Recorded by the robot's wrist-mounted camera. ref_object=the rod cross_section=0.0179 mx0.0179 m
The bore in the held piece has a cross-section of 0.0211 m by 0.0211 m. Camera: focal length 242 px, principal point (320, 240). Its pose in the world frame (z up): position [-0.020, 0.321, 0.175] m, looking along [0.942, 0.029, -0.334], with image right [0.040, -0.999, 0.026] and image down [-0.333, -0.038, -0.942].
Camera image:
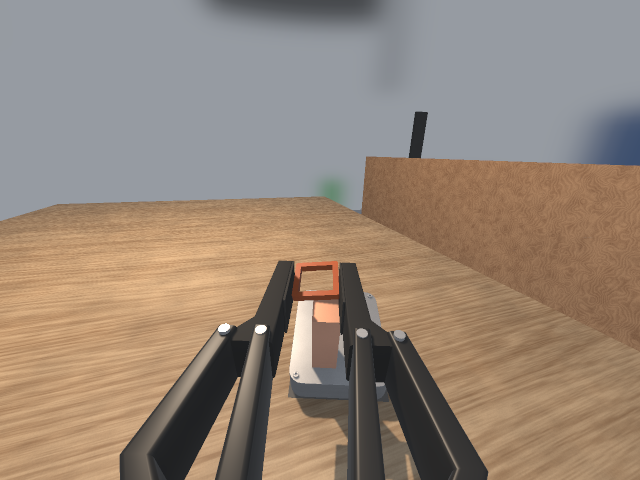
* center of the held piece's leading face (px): (316, 282)
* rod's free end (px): (326, 310)
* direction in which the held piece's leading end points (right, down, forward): [0.10, 0.78, 0.62]
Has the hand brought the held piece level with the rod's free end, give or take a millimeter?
no
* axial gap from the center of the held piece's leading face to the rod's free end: 14 mm
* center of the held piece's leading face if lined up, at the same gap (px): (327, 295)
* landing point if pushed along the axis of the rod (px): (316, 296)
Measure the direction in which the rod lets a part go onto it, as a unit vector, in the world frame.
[0.28, 0.00, -0.96]
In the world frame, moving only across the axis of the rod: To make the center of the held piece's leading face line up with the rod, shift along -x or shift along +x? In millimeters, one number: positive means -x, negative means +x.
10
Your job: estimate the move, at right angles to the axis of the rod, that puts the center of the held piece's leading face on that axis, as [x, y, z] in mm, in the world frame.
[-10.2, -7.0, -3.0]
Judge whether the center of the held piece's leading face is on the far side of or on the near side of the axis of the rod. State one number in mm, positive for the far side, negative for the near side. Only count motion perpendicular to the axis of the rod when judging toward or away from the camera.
11
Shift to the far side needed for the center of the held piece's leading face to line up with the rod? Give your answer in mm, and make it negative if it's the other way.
-11
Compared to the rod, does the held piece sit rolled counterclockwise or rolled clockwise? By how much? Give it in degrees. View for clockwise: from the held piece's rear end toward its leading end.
0 degrees
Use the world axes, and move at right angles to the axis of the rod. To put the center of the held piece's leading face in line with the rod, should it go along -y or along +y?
-y
